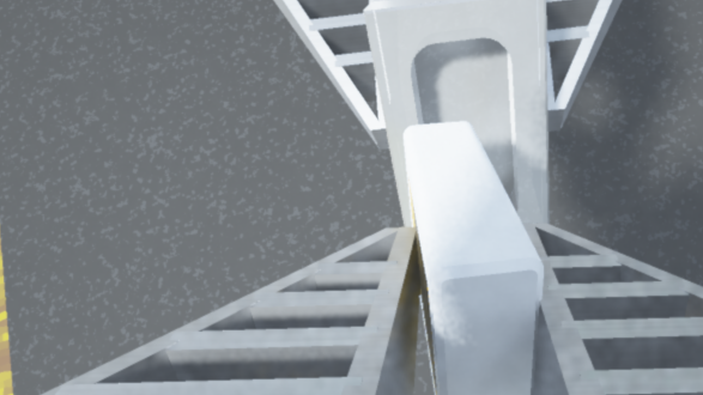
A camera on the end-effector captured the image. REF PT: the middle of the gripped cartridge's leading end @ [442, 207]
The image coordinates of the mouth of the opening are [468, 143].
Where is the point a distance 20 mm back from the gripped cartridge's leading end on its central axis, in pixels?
[462, 282]

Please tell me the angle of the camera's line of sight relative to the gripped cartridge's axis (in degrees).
28.0°

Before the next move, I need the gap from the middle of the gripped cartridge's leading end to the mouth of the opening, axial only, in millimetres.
13 mm

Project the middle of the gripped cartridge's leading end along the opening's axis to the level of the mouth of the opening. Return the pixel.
[443, 172]

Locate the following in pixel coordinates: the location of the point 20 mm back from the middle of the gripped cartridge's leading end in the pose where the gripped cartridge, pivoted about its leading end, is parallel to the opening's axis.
[439, 283]

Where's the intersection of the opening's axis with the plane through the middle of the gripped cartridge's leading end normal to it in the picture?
[470, 175]

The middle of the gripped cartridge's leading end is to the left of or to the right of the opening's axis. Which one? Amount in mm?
left, 4 mm

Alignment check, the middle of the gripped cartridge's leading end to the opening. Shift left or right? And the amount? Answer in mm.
right, 4 mm

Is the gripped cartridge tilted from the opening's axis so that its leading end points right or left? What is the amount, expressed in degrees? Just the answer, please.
left, 8.3°

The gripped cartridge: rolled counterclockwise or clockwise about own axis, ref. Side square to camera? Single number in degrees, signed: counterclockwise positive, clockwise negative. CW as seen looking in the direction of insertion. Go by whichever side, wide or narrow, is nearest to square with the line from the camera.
-10.7

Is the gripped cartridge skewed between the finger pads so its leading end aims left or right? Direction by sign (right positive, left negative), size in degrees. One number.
-8.4

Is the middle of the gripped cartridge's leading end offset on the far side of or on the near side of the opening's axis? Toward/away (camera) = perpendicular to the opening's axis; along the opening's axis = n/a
far side

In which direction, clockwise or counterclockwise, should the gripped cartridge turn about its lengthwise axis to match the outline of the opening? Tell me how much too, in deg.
counterclockwise, 4.3°

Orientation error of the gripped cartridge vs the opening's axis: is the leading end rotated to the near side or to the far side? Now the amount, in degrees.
near side, 0.1°
